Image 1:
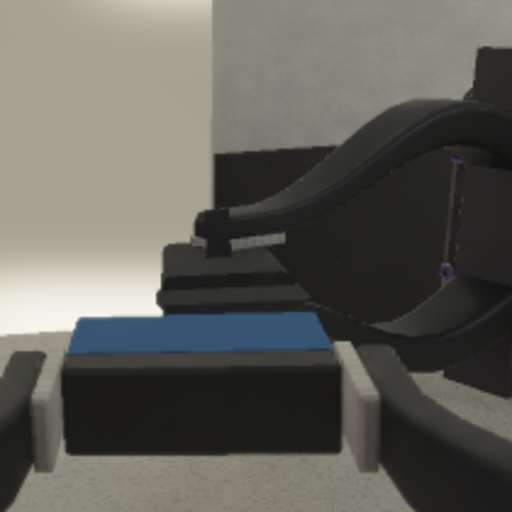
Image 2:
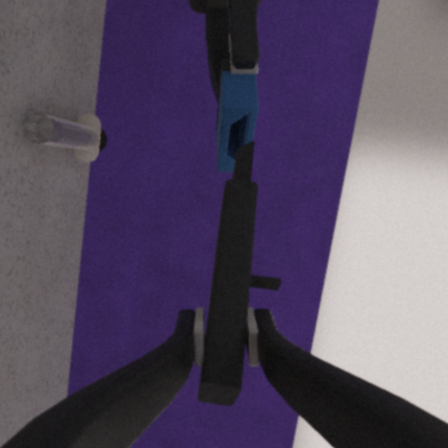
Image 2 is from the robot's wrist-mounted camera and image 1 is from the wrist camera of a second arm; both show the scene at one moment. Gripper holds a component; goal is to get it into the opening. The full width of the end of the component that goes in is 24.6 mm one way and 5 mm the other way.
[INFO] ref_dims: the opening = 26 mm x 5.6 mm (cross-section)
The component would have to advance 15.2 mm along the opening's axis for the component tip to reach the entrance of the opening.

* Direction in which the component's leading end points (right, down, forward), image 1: [-0.12, 0.10, -0.99]
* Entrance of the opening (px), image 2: x=236, y=142
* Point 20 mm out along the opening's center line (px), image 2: x=238, y=186
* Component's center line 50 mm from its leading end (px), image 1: x=218, y=277
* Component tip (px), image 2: x=241, y=163
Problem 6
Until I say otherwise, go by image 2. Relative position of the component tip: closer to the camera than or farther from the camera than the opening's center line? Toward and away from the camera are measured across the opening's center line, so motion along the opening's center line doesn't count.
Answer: Closer
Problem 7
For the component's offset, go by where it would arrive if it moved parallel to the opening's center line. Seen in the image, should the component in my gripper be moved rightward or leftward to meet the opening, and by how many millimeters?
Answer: Leftward, 1.6 mm
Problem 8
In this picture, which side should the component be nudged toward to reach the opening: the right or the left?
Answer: It should be nudged toward the left.
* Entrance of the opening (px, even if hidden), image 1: x=195, y=352
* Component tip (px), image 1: x=233, y=317
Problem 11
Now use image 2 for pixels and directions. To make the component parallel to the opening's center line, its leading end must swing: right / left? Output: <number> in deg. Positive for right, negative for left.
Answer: -7.1
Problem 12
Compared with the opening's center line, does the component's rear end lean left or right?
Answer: Left
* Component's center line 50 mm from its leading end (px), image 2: x=228, y=297
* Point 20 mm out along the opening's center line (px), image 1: x=193, y=314
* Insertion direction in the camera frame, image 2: [0.04, -0.88, 0.47]
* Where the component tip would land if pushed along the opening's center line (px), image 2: x=240, y=129
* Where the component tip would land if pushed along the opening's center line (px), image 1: x=239, y=346
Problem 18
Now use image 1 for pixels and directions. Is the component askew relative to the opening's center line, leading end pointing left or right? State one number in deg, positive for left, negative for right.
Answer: -1.2
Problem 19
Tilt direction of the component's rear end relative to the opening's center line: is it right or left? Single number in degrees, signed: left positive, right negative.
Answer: +1.2
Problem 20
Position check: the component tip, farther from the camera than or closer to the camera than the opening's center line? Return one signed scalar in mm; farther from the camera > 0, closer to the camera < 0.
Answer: -0.1
